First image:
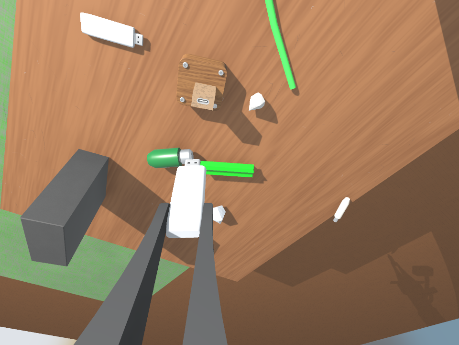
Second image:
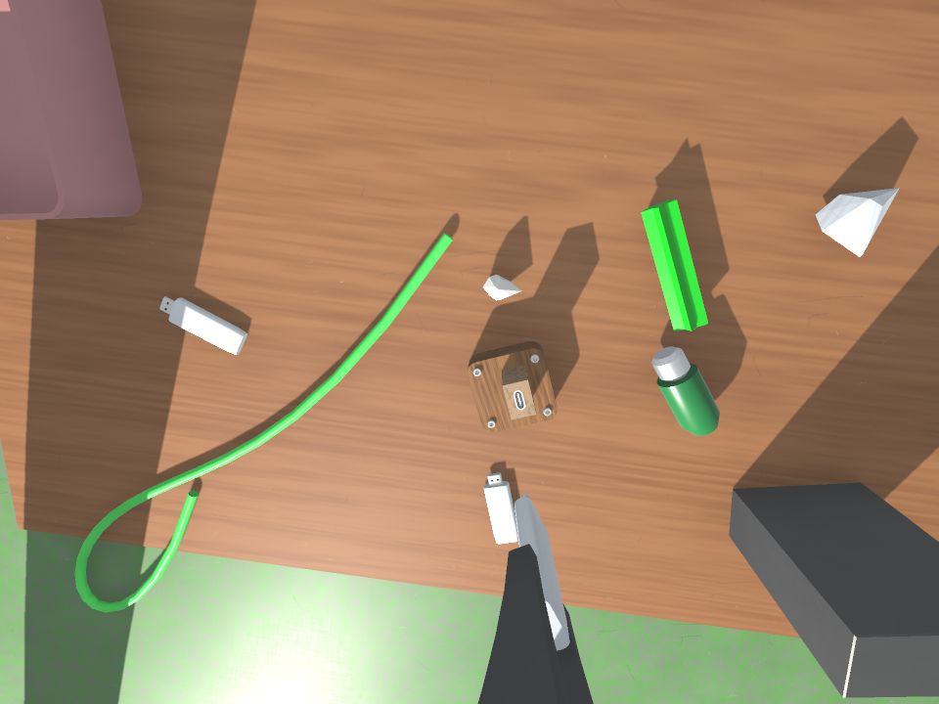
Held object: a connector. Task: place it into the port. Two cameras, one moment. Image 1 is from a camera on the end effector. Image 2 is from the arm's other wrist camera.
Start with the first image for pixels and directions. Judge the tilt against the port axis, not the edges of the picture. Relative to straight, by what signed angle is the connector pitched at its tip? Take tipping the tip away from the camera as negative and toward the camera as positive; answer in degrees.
+2.2°
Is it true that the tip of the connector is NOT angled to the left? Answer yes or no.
no
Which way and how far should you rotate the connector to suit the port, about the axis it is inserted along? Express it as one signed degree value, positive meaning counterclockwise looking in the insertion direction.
-12.1°
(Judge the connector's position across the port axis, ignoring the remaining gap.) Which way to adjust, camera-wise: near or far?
Far.
